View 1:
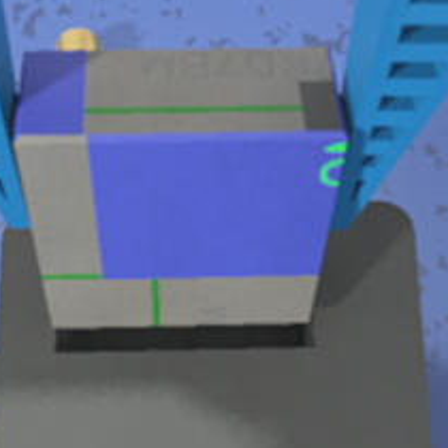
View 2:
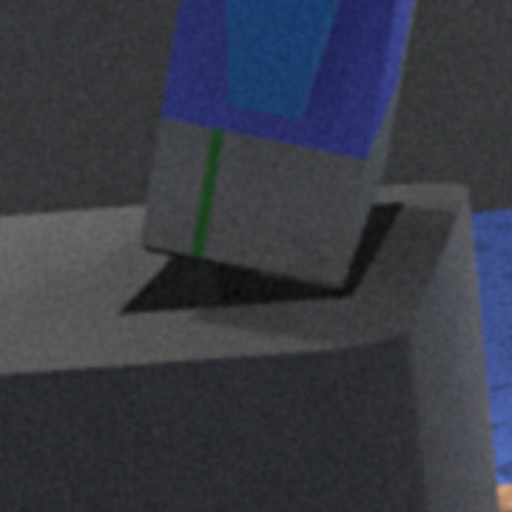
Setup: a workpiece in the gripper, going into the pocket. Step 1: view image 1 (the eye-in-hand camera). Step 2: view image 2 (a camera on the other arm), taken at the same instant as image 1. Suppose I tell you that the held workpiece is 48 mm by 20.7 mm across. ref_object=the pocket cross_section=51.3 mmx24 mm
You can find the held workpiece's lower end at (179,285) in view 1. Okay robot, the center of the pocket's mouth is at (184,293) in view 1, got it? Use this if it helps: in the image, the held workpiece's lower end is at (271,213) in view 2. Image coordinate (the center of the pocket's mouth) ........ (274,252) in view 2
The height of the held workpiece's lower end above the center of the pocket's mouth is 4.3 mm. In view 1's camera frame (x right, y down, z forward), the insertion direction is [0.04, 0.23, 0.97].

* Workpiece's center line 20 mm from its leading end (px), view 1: (179,210)
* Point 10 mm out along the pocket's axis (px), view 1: (181,272)
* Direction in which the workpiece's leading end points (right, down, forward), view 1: [-0.01, 0.51, 0.86]
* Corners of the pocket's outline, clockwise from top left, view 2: (211,216), (405,201), (352,297), (115,315)
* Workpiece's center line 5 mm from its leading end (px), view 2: (279,170)
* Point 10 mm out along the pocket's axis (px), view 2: (264,164)
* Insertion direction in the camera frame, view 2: [0.09, 0.97, 0.22]
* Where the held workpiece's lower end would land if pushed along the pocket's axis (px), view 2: (275,251)
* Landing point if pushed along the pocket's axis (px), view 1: (180,293)

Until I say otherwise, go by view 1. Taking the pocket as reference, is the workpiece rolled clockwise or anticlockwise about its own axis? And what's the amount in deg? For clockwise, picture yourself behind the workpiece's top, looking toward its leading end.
Anticlockwise, 2°

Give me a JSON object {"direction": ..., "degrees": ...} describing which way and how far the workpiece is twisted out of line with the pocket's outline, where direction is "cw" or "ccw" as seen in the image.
{"direction": "ccw", "degrees": 2}

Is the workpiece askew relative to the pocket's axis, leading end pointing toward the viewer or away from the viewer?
Toward

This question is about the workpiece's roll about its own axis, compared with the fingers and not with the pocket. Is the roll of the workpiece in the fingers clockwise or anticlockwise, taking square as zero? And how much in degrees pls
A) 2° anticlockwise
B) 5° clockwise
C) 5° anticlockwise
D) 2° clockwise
A

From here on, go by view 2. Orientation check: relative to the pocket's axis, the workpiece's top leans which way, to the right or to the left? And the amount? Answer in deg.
Right, 16°

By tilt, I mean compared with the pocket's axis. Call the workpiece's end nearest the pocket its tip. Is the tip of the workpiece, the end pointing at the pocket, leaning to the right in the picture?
No
